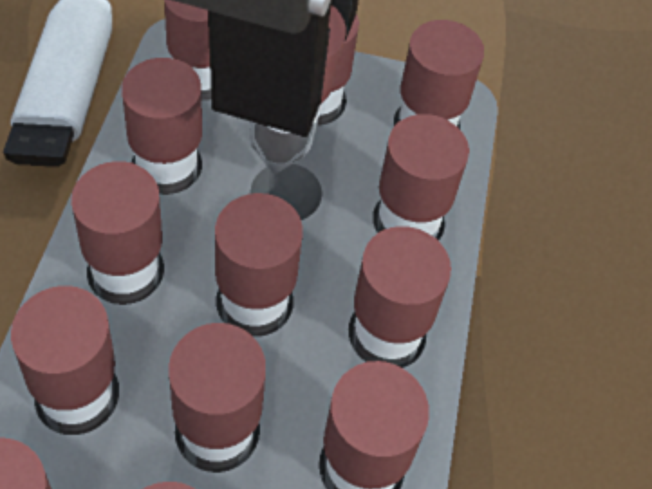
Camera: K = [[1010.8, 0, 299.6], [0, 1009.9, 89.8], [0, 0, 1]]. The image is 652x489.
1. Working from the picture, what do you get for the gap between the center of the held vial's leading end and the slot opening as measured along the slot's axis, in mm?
4.4 mm

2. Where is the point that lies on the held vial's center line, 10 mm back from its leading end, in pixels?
(280, 137)

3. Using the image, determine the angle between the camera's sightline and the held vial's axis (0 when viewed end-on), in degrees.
31.7°

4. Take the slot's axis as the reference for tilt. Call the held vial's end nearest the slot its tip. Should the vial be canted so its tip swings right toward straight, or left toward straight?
Right

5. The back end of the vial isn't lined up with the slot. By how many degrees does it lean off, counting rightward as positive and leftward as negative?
+3.5°

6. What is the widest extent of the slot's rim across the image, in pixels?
72 px

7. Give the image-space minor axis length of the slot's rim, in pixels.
59 px

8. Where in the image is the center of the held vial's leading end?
(275, 165)

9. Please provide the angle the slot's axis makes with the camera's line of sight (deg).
34.0°

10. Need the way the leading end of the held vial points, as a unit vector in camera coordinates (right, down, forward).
[-0.12, 0.58, 0.81]

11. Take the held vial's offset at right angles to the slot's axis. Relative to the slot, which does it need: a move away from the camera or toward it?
toward

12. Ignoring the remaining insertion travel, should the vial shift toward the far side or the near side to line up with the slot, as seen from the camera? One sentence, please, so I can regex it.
It should shift toward the near side.

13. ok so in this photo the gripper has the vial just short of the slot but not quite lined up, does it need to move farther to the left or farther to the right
farther to the right

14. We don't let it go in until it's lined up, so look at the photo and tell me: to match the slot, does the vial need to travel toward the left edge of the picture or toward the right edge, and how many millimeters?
Toward the right edge, 2.5 mm

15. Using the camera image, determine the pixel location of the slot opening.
(286, 192)

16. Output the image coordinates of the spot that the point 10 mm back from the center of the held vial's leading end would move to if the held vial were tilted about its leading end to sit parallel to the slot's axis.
(277, 133)

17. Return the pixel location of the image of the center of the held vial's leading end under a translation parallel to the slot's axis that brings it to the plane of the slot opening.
(274, 179)

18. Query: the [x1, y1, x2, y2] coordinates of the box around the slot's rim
[250, 163, 322, 222]

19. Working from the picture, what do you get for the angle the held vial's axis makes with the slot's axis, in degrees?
5.2°

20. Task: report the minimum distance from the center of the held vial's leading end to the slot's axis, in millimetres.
3.7 mm
